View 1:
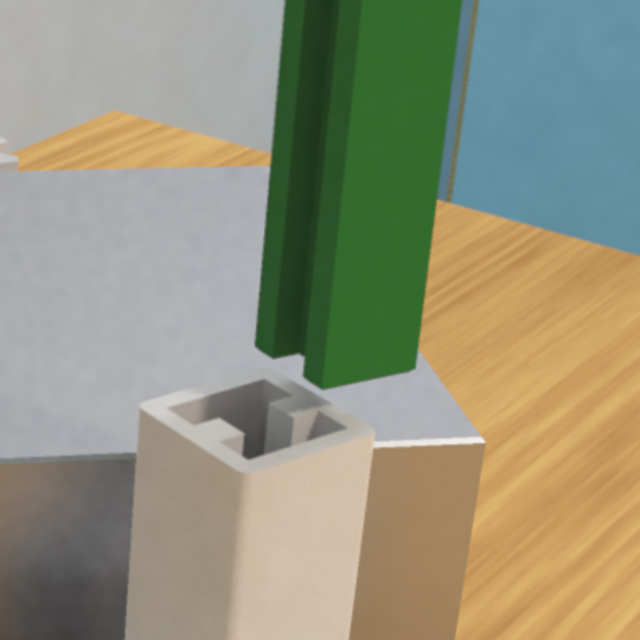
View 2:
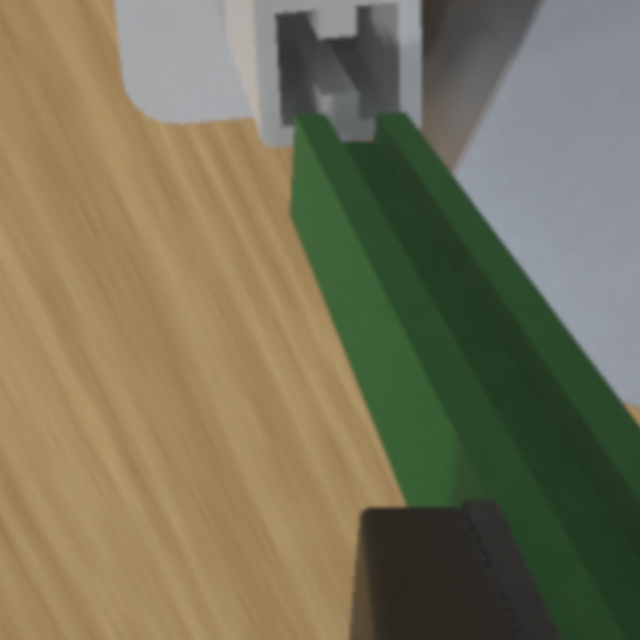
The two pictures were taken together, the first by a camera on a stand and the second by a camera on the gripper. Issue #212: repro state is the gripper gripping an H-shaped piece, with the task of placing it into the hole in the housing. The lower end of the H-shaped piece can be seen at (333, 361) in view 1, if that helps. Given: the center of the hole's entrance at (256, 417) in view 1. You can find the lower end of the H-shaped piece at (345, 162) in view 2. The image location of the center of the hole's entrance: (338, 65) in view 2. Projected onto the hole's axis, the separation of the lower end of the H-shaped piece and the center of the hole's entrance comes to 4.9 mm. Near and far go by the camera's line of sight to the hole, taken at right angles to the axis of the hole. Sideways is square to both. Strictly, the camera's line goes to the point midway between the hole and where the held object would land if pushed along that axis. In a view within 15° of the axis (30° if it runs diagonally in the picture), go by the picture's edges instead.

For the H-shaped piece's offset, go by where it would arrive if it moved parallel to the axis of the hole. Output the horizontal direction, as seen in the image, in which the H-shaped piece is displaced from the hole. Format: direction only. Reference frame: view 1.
right

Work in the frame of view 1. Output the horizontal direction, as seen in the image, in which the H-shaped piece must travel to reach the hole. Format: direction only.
left

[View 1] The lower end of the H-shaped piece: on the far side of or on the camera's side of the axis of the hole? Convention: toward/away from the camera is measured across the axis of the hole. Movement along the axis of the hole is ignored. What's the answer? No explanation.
far side

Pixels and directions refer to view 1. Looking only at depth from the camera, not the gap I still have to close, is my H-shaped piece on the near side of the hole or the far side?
It's on the far side.

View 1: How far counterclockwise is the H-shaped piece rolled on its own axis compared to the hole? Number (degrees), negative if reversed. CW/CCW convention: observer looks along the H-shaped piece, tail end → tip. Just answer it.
-6

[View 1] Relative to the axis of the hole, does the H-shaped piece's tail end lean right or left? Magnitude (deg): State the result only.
0°

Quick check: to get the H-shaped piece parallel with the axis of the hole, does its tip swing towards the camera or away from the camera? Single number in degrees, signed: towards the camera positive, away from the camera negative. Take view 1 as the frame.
-2
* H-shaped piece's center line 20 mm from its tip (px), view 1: (350, 204)
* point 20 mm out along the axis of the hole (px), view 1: (271, 264)
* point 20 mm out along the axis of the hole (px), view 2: (373, 123)
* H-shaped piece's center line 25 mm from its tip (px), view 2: (400, 261)
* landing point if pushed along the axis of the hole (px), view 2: (338, 147)
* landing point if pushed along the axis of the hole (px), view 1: (329, 397)

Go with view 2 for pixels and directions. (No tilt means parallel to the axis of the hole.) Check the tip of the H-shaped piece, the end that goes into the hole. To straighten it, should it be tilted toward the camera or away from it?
Away from it

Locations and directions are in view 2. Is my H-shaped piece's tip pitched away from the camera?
No.
